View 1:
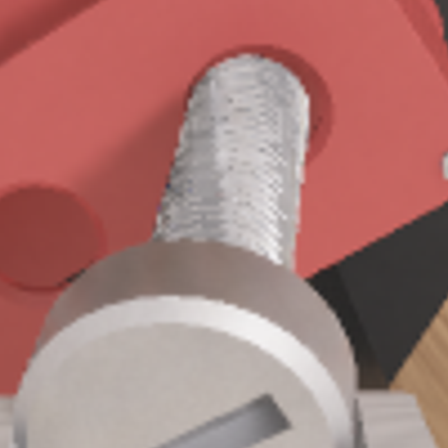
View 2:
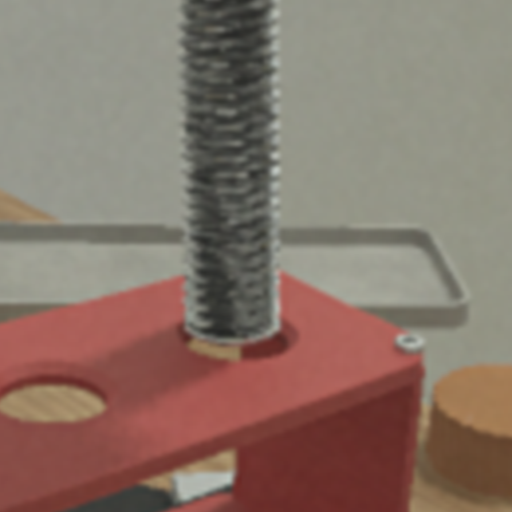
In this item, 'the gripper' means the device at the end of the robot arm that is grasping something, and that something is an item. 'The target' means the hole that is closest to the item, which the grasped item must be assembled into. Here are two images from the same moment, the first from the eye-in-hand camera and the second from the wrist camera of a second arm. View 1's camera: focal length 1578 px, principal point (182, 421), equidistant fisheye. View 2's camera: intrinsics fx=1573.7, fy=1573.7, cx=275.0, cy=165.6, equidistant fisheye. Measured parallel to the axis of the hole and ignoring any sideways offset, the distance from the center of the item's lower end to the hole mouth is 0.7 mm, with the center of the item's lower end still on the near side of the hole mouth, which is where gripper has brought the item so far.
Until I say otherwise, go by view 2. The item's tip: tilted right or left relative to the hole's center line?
Right
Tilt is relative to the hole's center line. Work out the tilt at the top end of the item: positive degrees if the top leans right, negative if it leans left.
-4°
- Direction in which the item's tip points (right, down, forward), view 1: [0.11, -0.54, 0.83]
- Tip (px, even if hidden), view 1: (250, 108)
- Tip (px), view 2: (231, 326)
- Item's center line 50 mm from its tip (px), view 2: (228, 91)
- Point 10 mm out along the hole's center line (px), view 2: (240, 288)
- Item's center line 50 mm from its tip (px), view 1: (223, 242)
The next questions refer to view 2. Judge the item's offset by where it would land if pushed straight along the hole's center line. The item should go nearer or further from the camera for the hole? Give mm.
Nearer, 1.3 mm.
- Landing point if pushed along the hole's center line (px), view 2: (231, 330)
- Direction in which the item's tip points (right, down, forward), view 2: [0.00, 0.94, 0.33]
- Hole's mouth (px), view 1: (257, 115)
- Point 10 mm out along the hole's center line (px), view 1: (257, 138)
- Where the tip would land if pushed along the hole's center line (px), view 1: (250, 106)
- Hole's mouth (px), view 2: (238, 333)
